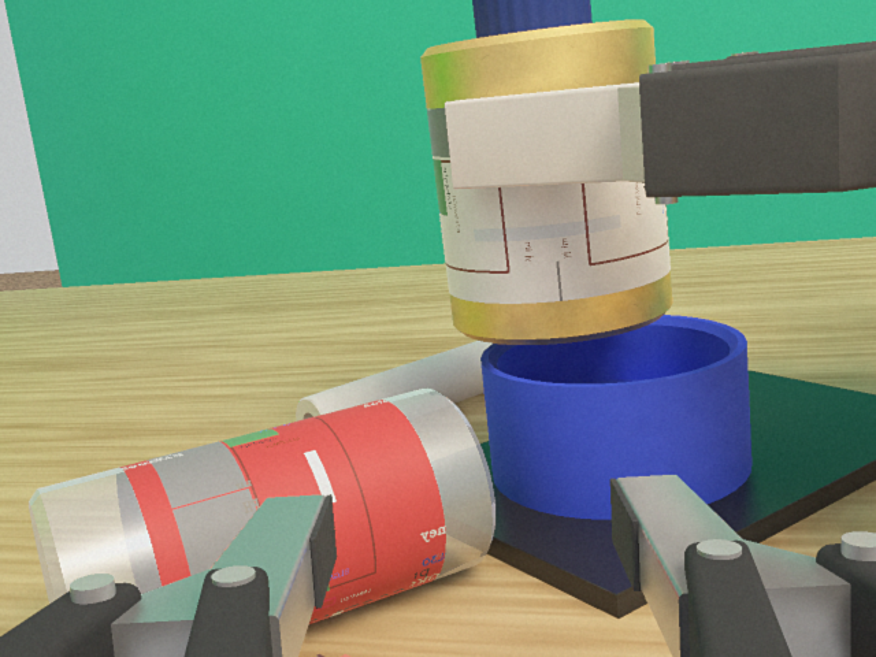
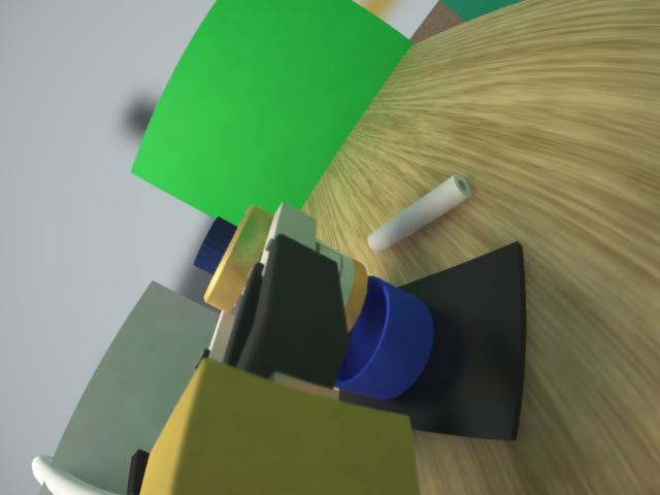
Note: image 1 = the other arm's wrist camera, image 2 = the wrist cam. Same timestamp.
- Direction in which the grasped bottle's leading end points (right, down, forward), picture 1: [0.12, 0.97, 0.23]
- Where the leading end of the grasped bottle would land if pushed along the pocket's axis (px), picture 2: (349, 311)
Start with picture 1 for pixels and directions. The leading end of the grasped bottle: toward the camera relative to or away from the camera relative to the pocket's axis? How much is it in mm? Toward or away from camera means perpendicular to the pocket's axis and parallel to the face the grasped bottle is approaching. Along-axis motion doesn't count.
Away, 5.5 mm
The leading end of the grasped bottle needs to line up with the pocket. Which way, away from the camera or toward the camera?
Toward
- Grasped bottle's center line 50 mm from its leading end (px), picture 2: (262, 270)
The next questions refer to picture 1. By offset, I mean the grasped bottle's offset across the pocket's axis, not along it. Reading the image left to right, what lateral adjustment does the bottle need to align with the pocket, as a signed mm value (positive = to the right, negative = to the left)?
+12.0 mm
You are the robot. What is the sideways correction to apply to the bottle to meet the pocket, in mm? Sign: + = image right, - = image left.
+12.0 mm
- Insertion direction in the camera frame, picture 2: [0.84, 0.45, 0.31]
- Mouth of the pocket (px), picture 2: (349, 329)
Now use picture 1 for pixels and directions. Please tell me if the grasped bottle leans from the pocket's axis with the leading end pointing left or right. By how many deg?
Right, 1°
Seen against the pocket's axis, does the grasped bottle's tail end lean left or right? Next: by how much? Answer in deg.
Left, 1°
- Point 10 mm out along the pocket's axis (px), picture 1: (607, 308)
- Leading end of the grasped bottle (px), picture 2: (339, 307)
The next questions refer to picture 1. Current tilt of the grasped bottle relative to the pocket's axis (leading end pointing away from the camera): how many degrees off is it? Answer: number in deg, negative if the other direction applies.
0
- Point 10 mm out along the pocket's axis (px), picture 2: (334, 323)
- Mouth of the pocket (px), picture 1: (610, 346)
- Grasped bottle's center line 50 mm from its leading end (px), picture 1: (543, 125)
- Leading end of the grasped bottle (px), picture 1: (561, 317)
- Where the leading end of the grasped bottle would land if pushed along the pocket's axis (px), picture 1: (564, 344)
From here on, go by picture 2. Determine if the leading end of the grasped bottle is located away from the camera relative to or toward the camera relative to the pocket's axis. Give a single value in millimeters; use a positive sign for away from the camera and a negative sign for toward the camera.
8.7
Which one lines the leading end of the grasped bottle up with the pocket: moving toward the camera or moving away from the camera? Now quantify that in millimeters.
Toward, 8.7 mm
